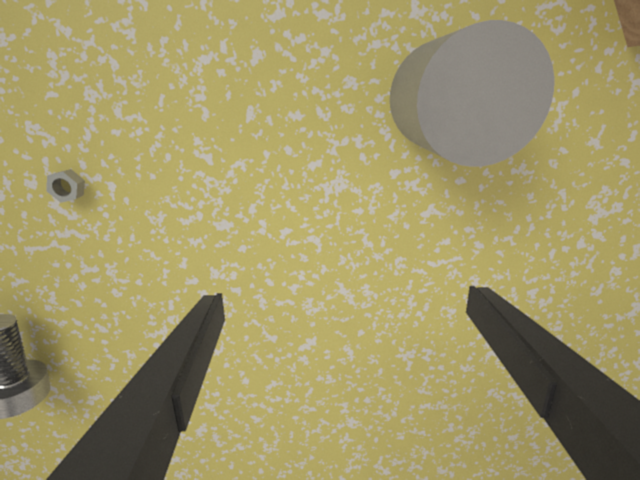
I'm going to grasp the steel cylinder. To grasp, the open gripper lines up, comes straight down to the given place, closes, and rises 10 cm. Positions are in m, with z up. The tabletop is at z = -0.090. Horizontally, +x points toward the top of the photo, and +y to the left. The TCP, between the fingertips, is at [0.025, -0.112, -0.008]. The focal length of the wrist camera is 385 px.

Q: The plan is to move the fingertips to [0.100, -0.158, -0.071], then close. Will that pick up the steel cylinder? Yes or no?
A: No

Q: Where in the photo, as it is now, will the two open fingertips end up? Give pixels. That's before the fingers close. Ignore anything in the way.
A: [363, 44] and [549, 41]
